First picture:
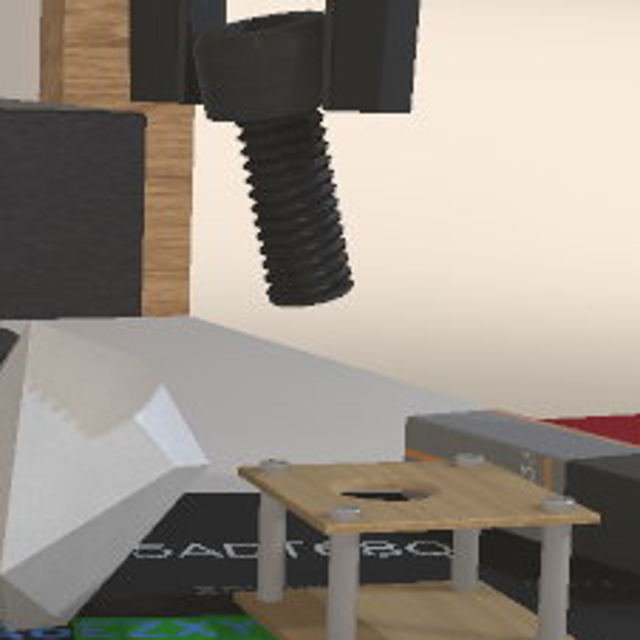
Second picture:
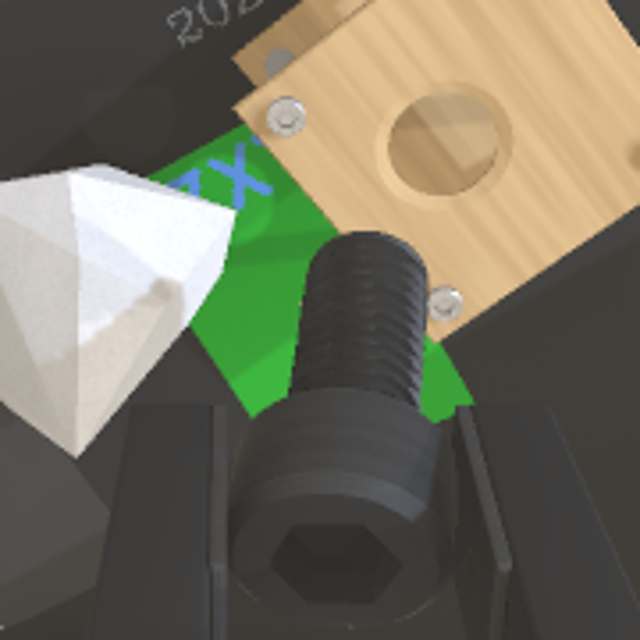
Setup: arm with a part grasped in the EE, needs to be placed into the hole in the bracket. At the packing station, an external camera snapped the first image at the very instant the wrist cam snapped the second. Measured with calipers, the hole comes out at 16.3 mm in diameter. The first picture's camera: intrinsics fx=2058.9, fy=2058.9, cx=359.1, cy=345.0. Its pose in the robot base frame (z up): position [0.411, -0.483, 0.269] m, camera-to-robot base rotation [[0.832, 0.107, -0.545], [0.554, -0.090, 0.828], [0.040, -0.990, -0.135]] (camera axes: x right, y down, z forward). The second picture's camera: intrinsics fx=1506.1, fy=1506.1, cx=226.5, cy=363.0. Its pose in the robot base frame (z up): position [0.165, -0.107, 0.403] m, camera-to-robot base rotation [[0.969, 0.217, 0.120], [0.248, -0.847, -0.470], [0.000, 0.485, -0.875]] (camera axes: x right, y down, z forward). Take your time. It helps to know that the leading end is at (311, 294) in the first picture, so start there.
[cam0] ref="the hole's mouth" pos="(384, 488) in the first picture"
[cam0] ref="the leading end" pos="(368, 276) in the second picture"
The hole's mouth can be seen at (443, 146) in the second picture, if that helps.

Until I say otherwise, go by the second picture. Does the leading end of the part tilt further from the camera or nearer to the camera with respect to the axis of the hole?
Nearer
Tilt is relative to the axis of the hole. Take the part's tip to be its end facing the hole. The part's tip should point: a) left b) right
a
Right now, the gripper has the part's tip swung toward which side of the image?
Right
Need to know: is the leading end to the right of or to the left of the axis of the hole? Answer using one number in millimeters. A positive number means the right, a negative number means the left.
-14
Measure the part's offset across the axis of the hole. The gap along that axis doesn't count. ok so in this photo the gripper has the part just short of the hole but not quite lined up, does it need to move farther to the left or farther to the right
farther to the right
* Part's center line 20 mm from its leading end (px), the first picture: (291, 186)
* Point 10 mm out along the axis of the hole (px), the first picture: (387, 434)
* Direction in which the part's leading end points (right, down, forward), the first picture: [0.17, 0.94, 0.29]
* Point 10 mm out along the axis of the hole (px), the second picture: (452, 172)
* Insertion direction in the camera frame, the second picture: [0.00, -0.49, 0.87]
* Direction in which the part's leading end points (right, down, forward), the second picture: [0.14, -0.66, 0.74]
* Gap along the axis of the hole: 35 mm
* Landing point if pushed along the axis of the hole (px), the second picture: (349, 175)
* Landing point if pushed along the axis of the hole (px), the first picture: (304, 485)
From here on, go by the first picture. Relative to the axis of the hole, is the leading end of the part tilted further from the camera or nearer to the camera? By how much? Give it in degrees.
10° further
